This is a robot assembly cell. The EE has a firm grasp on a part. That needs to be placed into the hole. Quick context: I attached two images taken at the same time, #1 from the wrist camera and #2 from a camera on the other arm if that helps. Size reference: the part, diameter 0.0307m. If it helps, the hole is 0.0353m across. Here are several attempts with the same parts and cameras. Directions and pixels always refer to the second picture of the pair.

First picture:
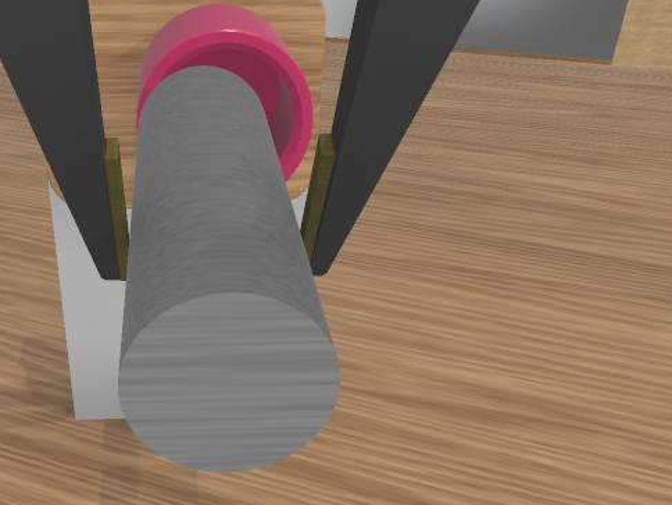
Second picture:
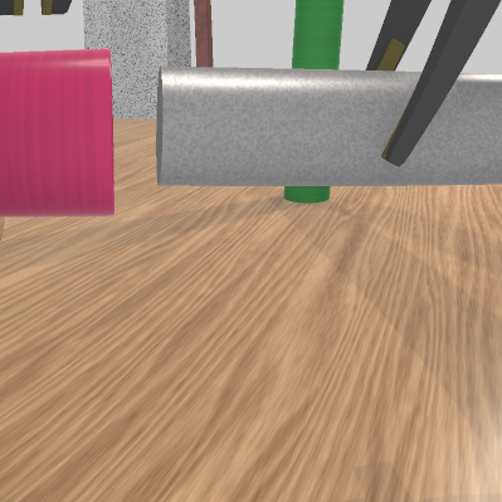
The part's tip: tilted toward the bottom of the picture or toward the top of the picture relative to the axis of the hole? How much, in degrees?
Up, 2°

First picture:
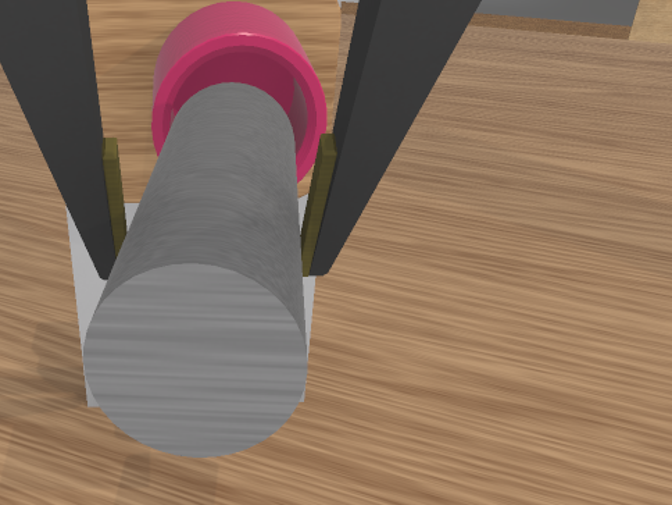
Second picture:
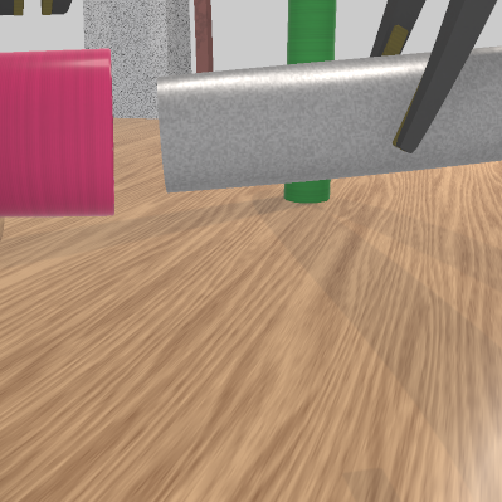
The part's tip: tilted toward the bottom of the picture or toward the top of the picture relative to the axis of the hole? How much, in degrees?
Down, 3°

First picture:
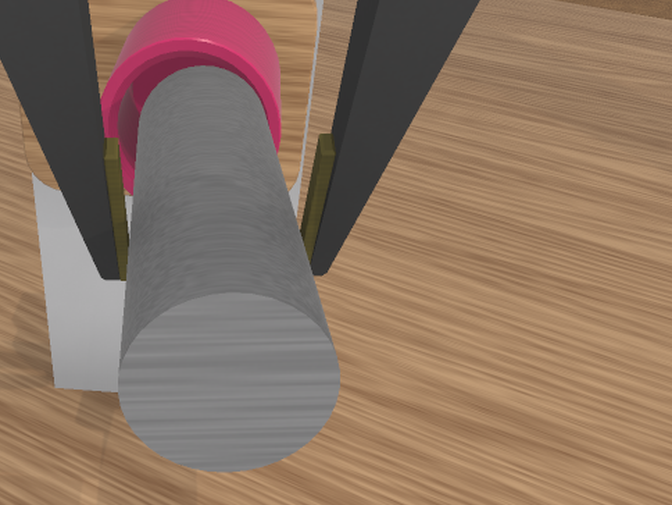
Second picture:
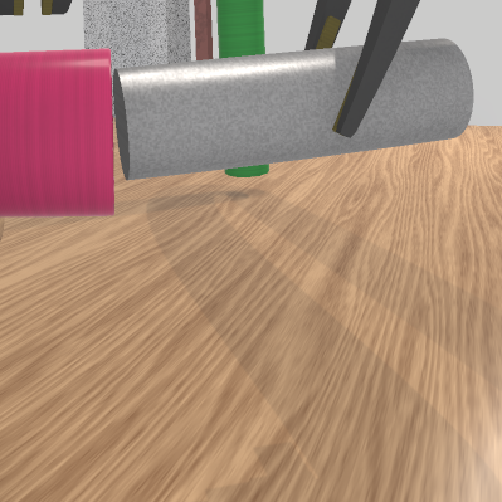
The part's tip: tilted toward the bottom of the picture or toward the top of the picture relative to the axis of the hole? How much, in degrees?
Down, 4°

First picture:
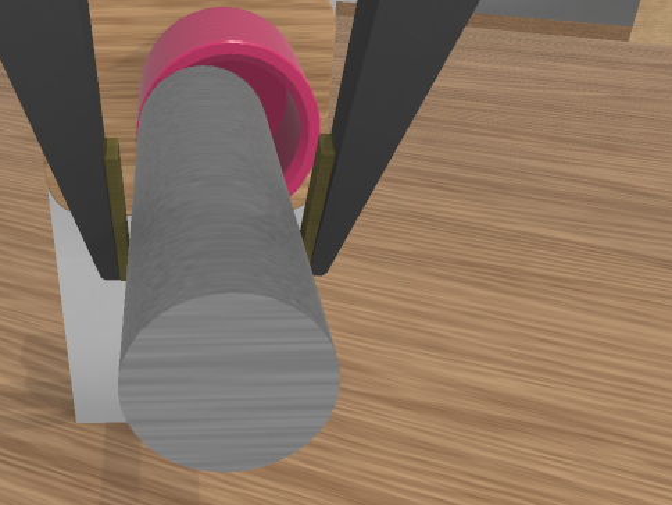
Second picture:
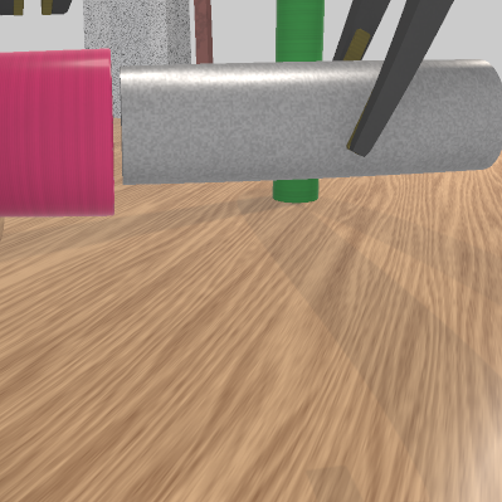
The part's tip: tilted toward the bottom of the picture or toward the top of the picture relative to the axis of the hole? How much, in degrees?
0°
